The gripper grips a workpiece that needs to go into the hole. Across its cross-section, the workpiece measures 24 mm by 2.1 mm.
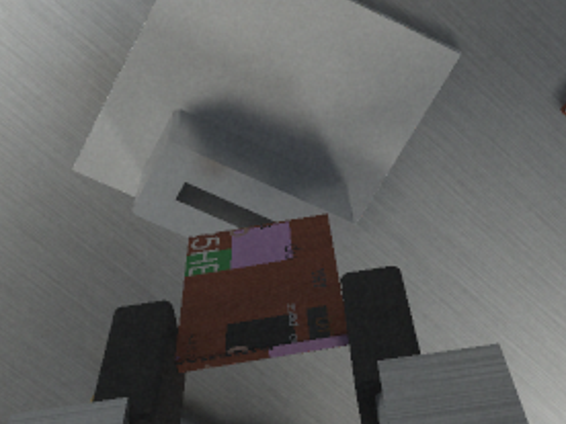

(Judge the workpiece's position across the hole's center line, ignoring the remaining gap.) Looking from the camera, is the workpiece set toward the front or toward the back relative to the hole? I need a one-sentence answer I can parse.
It is set toward the front.
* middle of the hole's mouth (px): (243, 218)
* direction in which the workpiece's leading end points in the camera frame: [-0.02, -0.26, 0.96]
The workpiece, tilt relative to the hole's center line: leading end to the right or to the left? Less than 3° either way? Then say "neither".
neither
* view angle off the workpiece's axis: 30.6°
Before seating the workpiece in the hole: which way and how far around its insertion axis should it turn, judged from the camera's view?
clockwise 36.9°
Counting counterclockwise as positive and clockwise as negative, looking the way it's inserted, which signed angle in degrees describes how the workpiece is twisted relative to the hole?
36.9°
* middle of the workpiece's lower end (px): (259, 230)
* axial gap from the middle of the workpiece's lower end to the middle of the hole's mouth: 11 mm
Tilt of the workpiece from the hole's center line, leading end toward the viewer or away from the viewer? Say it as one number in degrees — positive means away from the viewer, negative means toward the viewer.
2.5
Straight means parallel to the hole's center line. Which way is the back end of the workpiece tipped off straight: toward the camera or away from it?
The back end is tipped toward the camera.
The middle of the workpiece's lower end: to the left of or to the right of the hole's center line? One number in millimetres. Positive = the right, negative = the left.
3
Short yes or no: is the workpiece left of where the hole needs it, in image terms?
No
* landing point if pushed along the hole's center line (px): (259, 194)
